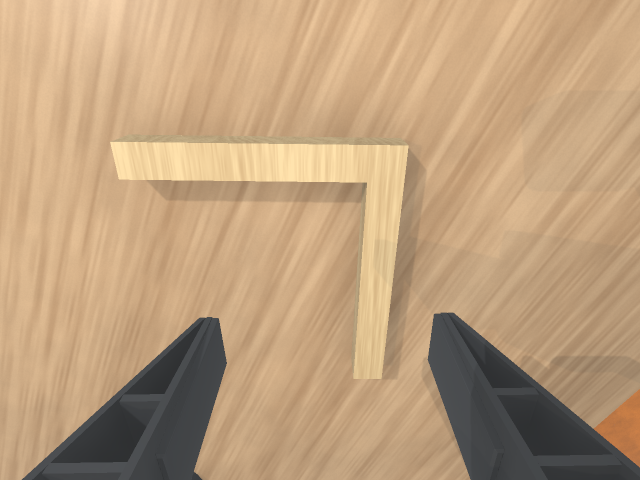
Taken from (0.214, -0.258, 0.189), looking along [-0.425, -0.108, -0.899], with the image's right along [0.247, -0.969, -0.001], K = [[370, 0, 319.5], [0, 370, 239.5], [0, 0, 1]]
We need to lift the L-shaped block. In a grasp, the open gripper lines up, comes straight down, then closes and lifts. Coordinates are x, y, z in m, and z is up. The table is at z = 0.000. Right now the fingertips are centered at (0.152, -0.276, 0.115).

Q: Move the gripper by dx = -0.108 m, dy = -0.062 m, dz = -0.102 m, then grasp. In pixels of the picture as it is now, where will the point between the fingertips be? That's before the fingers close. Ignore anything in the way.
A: (373, 376)

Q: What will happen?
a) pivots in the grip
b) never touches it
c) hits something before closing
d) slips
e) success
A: e
